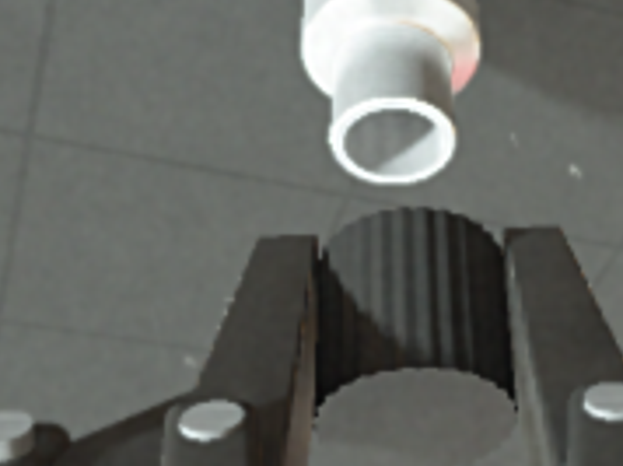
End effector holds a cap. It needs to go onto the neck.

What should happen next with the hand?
Move the cap 1.7 mm left and 3.4 mm to the far side. Then slide it straight on.
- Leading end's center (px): (411, 266)
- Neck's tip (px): (393, 143)
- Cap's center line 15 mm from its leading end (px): (415, 385)
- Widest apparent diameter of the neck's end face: 124 px
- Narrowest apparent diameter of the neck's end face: 84 px
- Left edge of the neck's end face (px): (331, 145)
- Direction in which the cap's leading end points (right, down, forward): [-0.08, -0.74, 0.67]
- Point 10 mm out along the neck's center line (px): (395, 207)
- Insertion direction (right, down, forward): [-0.08, -0.74, 0.67]
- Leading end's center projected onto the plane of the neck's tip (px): (407, 123)
